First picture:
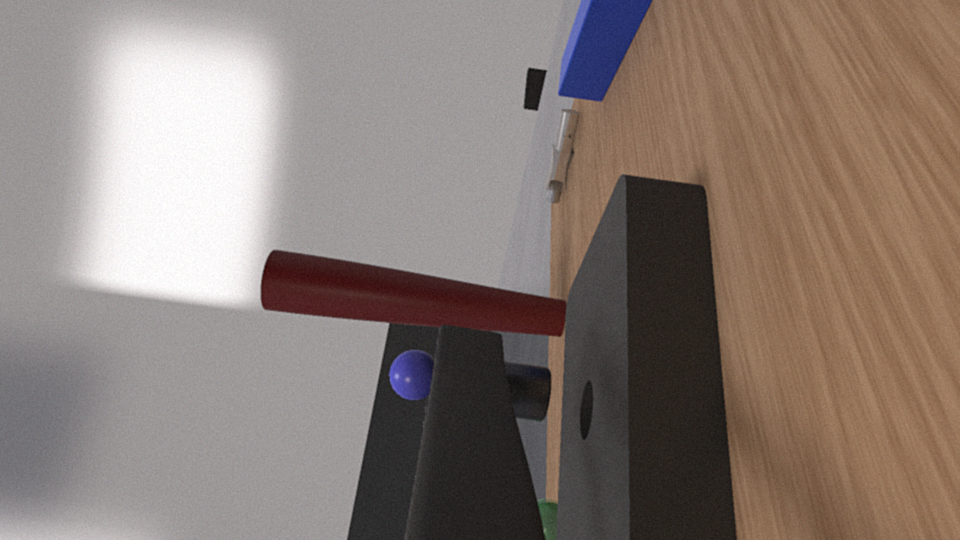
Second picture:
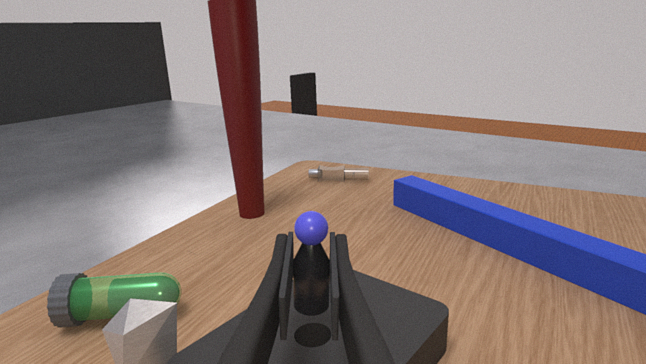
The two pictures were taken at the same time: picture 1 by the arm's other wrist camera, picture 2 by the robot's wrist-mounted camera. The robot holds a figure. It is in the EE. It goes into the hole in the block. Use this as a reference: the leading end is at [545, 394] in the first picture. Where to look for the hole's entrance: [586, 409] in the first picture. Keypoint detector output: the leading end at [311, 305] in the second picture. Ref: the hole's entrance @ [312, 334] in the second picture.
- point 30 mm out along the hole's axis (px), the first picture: [463, 393]
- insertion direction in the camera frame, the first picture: [0.99, 0.13, 0.02]
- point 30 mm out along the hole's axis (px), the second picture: [309, 264]
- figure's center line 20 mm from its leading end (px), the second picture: [311, 259]
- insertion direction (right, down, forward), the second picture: [0.04, 0.95, 0.32]
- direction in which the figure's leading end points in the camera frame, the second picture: [-0.01, 0.94, 0.35]
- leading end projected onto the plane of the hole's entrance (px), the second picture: [312, 326]
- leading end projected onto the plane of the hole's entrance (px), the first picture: [583, 399]
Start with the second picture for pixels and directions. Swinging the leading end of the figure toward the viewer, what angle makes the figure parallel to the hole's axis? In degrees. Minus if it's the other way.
2
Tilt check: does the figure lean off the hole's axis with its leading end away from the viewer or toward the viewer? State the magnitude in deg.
2° away
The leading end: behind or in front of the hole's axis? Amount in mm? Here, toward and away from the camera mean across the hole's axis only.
4.9 mm behind
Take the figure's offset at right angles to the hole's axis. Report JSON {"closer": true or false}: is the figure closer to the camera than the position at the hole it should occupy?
{"closer": false}
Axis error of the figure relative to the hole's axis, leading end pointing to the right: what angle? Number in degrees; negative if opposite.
-2
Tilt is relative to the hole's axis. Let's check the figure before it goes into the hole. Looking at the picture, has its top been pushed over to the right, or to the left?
Right
